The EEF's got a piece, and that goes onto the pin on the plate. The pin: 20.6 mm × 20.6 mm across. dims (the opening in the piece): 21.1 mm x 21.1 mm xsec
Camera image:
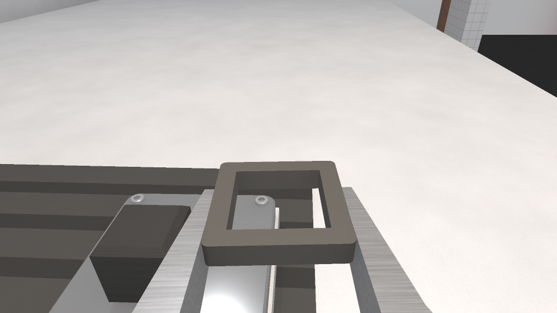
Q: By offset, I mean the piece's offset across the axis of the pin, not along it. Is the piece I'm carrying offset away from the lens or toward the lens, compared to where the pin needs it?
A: It's offset toward the lens.
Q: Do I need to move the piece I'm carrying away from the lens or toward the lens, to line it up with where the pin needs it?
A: I need to move it away from the lens.
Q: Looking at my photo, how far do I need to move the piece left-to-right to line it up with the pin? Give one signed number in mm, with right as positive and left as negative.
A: -33.6 mm
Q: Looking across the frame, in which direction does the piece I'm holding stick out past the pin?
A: To the right.
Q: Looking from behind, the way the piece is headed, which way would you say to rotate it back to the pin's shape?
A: Clockwise.
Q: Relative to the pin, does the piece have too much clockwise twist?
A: No.
